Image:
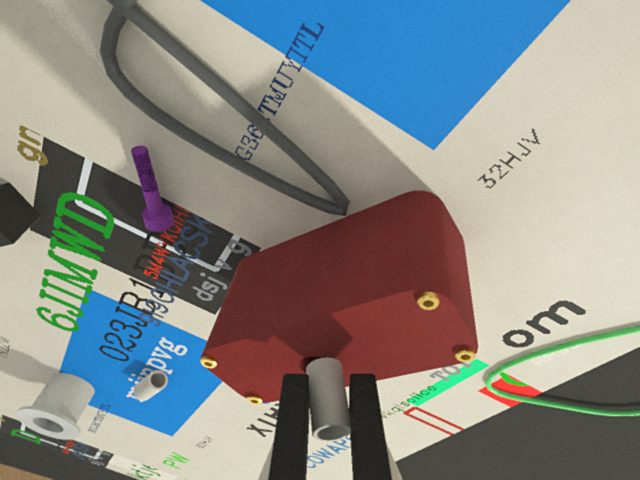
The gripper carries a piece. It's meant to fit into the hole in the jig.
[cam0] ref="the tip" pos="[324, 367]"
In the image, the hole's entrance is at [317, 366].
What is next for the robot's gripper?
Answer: Swing the piece's back end 14° left, pivoting on its tip. Move the piece 2.5 mm left and 6.9 mm farther from the camera. Then guide it straight in.
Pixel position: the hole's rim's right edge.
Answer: [335, 370]
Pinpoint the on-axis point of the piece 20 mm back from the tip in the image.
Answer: [331, 425]
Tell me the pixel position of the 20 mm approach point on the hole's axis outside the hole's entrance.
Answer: [307, 420]
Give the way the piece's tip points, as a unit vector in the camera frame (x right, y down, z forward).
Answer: [-0.11, -0.66, 0.74]
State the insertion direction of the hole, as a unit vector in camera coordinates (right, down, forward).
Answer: [0.14, -0.65, 0.75]
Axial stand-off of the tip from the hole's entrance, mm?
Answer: 4.1 mm
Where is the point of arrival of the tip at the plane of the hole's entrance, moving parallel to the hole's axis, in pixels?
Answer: [326, 357]
